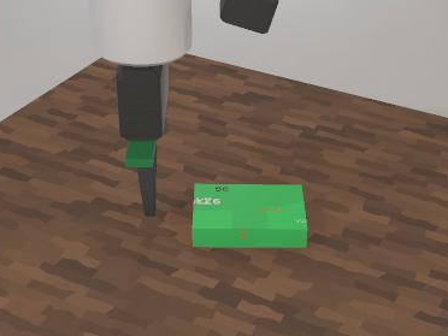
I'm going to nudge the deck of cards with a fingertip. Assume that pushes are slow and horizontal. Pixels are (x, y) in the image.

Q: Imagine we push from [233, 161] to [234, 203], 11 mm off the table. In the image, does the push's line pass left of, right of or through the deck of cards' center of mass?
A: Left of it

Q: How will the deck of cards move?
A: It slides, and turns counterclockwise by about 15° (seen from above).
